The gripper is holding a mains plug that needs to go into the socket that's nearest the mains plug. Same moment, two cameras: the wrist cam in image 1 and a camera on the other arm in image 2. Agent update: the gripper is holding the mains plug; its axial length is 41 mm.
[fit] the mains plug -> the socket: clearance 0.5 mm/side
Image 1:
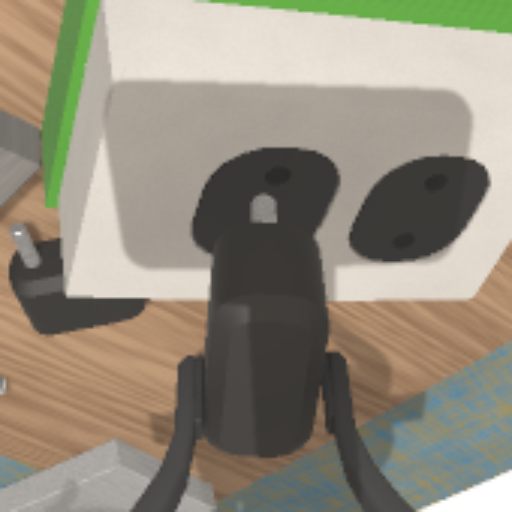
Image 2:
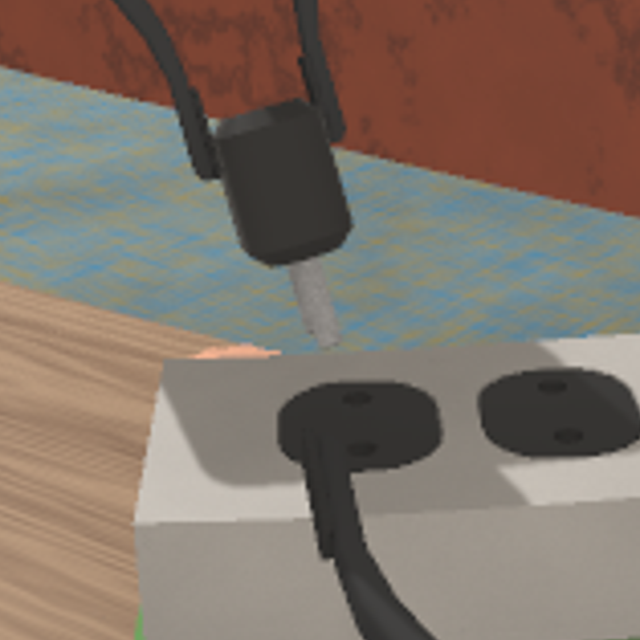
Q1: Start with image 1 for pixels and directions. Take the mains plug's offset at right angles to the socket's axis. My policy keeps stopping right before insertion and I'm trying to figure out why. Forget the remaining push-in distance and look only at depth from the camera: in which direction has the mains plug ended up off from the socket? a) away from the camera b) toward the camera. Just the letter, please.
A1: b
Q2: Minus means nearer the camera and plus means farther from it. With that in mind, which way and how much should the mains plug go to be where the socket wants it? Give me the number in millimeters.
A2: +6.8 mm
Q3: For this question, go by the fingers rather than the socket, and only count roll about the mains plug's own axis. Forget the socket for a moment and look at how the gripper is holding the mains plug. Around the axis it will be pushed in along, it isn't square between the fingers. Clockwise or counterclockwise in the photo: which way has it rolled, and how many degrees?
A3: clockwise, 7 degrees
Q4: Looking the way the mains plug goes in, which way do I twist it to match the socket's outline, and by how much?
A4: Clockwise, 8°
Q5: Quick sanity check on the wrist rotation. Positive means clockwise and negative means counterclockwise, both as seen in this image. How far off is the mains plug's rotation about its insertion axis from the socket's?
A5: -8°
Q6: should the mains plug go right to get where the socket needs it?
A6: yes
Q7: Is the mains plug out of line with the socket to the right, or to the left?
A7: left
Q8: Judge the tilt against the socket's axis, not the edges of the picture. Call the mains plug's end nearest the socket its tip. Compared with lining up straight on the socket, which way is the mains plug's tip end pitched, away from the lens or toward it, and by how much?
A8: Away from the lens, 19°
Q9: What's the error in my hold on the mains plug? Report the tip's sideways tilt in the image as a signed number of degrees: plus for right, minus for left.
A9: 6°
